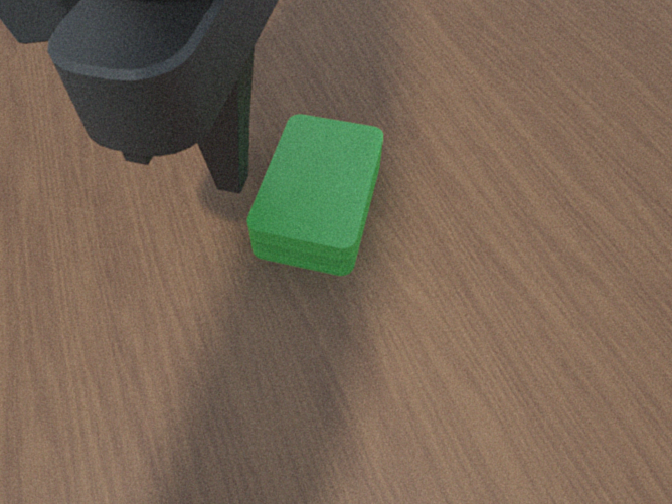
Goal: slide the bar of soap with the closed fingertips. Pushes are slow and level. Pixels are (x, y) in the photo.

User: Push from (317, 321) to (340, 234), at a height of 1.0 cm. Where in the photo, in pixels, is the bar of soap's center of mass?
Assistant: (319, 190)

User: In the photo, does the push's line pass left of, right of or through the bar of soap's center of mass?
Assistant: Right of it

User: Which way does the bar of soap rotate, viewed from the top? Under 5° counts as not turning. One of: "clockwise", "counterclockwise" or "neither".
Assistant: counterclockwise
